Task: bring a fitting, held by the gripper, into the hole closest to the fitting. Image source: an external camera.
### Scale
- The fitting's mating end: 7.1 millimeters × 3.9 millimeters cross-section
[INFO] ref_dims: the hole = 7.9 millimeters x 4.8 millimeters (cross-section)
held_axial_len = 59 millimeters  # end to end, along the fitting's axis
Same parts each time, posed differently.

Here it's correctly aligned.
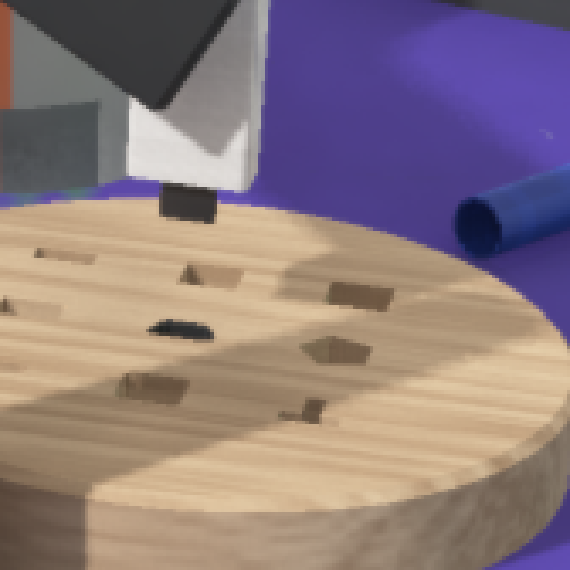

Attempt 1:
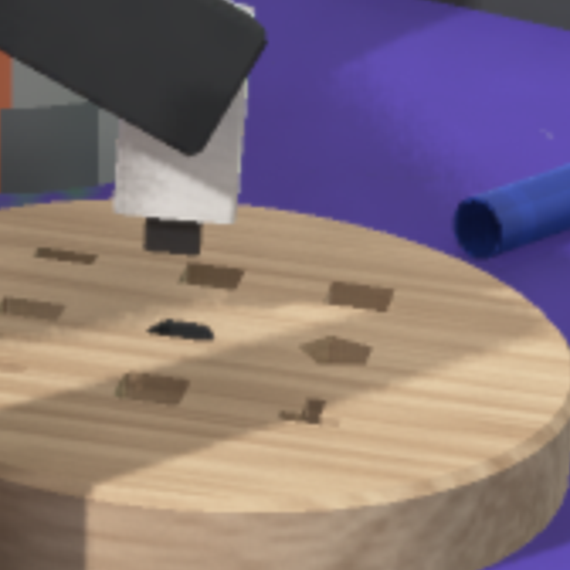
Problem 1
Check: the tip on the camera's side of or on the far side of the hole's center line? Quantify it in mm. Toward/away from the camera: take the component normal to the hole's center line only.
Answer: Far side, 1.2 mm
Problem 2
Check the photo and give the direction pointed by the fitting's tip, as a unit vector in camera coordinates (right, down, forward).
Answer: [-0.11, 0.82, 0.56]

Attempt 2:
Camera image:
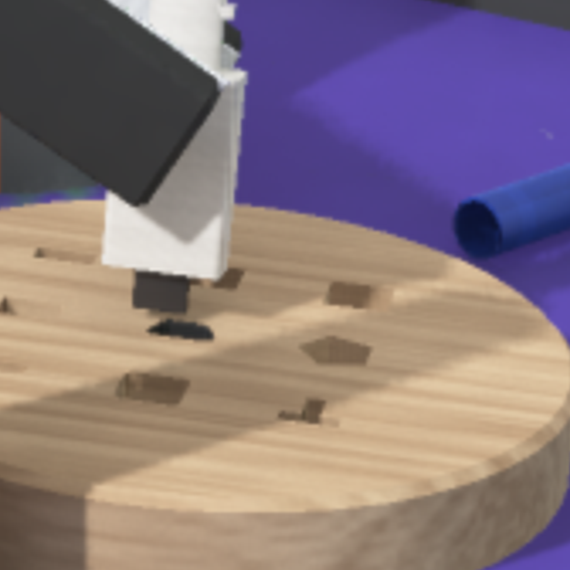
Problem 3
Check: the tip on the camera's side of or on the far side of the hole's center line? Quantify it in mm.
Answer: Far side, 3.5 mm
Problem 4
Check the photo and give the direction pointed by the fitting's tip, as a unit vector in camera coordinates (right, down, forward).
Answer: [-0.11, 0.91, 0.40]

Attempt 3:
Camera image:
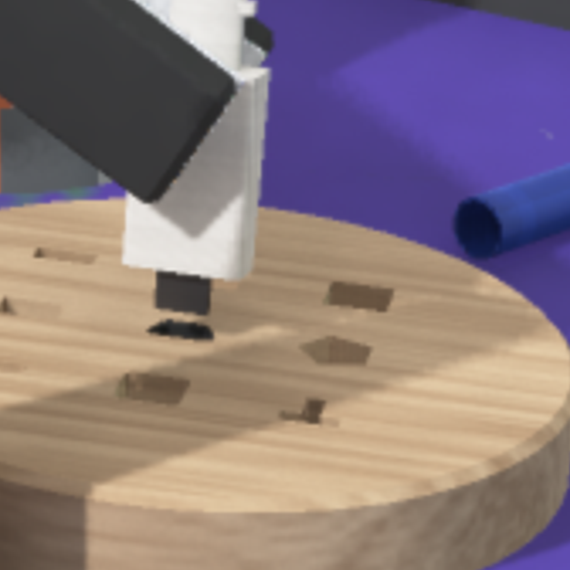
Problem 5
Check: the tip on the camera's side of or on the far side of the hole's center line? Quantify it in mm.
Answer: Camera's side, 1.6 mm
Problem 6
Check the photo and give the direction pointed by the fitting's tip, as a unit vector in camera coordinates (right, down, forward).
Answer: [-0.10, 0.91, 0.40]

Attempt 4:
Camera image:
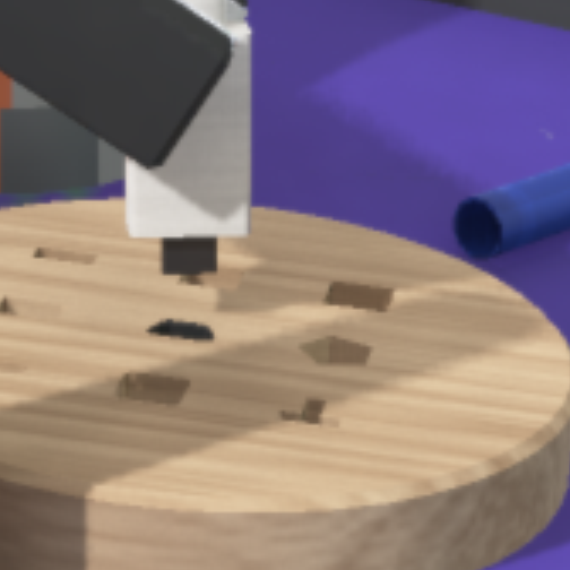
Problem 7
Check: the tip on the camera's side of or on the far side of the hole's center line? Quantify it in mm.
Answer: Far side, 2.4 mm
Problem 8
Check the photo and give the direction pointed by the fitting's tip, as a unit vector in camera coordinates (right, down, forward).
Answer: [-0.02, 0.88, 0.47]

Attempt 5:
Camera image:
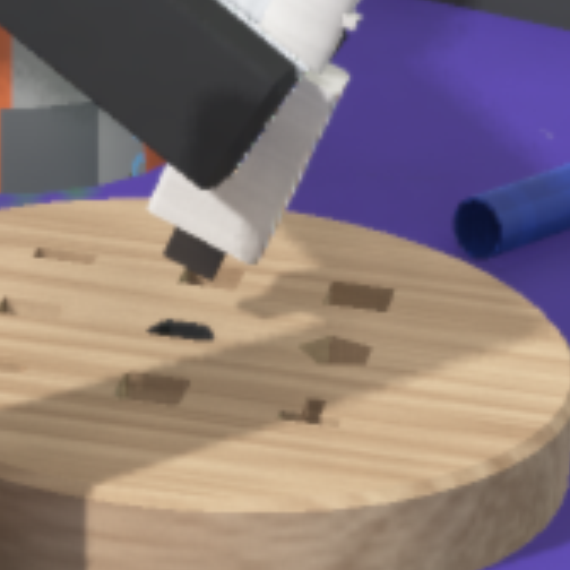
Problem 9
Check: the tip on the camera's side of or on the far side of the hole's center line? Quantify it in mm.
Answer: Far side, 1.2 mm
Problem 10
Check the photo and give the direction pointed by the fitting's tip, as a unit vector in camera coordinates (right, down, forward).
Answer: [-0.42, 0.72, 0.56]
